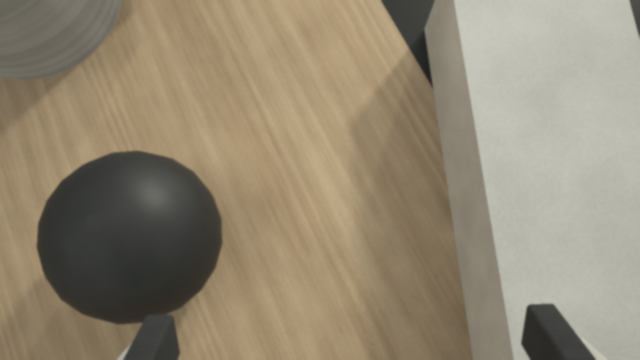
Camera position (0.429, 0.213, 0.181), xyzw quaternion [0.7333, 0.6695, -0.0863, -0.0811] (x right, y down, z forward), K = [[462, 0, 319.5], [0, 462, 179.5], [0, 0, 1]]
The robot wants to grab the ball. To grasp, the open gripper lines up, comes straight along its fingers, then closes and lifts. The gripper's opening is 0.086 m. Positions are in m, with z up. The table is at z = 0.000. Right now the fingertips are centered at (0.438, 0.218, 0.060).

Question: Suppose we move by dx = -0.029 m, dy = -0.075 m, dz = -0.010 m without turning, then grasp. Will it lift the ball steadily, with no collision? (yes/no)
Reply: no

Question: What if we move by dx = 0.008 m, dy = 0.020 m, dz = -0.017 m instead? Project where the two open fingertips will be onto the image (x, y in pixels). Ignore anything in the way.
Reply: (268, 352) and (576, 343)

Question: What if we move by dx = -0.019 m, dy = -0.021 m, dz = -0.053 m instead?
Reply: (164, 272) and (396, 265)

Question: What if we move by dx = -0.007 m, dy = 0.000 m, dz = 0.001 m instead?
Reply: (175, 305) and (519, 295)

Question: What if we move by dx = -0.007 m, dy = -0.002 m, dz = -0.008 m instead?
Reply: (180, 306) and (499, 296)

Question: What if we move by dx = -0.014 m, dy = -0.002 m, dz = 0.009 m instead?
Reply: (156, 275) and (518, 265)
